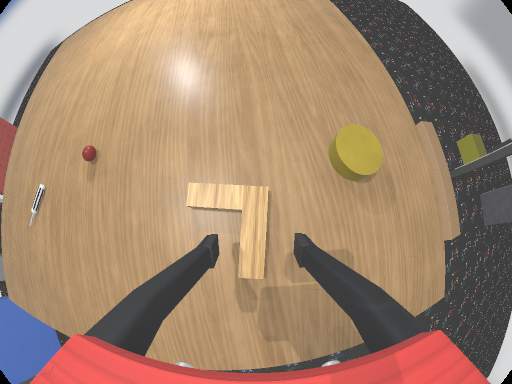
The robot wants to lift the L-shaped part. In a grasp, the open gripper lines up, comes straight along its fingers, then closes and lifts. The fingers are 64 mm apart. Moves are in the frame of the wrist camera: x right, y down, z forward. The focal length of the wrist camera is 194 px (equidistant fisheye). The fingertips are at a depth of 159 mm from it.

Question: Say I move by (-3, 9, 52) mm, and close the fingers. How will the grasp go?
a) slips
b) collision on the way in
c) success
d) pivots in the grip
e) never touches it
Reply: c

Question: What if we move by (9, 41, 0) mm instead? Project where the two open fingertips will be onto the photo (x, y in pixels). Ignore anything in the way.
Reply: (230, 287) and (301, 285)

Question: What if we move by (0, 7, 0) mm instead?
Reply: (219, 251) and (293, 250)

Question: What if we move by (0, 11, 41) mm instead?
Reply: (226, 244) and (286, 243)
